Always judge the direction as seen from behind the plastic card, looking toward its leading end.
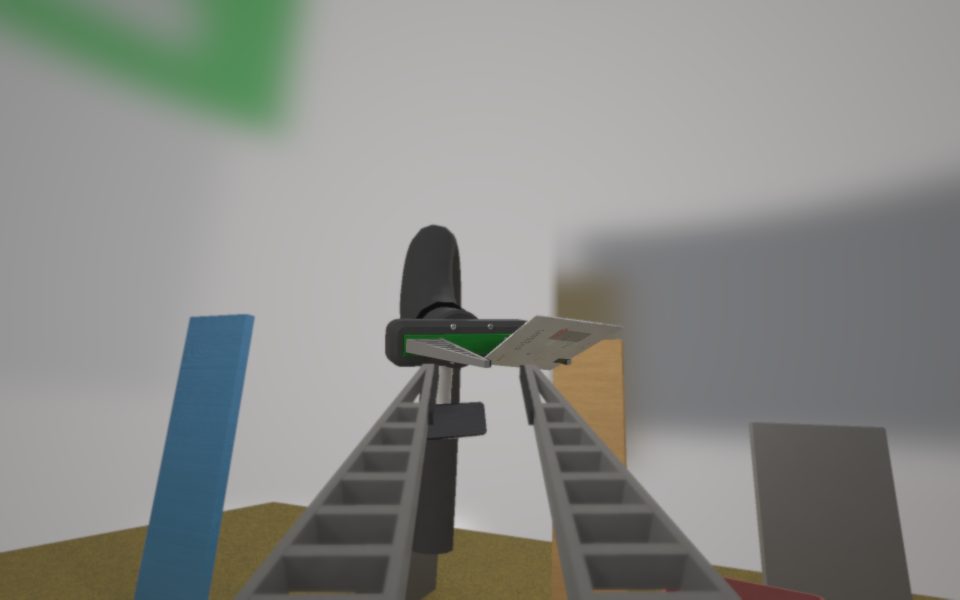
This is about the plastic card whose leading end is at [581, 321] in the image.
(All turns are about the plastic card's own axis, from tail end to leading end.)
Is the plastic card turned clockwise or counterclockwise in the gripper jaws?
Counterclockwise
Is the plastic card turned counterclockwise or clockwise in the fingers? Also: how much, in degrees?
7° counterclockwise
